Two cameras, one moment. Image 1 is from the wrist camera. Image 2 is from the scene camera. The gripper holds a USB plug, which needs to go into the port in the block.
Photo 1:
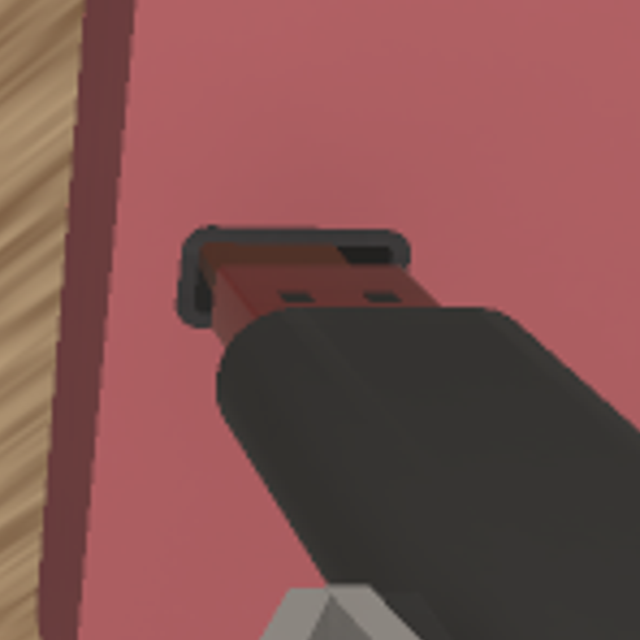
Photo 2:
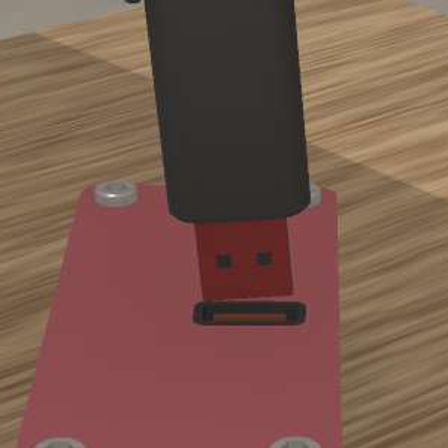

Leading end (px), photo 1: (304,297)
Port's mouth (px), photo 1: (291,279)
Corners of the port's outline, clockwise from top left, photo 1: (200,242), (393,246), (382,317), (192,312)
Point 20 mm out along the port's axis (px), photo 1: (377,411)
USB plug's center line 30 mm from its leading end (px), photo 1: (503,528)
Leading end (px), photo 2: (248,291)
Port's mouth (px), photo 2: (249,313)
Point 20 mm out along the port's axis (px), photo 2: (247,173)
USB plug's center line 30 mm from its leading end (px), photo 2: (227,77)
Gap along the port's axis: 3.2 mm
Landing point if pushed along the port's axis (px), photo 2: (249,313)
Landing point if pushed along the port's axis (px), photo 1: (293,279)
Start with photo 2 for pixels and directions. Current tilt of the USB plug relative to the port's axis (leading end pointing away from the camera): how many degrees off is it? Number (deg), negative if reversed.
0
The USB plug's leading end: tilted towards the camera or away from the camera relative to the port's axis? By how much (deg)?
0°
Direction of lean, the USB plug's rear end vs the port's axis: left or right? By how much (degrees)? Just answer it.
Left, 4°
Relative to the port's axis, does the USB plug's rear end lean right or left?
Left
